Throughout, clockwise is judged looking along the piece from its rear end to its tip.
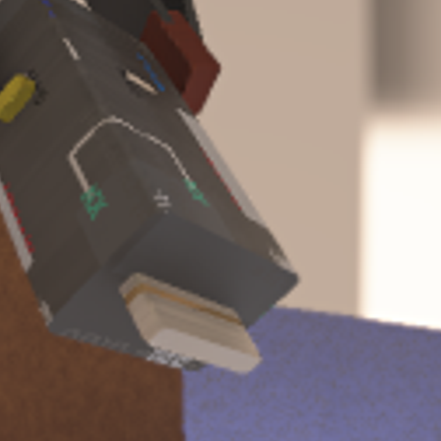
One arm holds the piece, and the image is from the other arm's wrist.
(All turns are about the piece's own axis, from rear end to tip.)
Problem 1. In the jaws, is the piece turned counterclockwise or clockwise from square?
counterclockwise
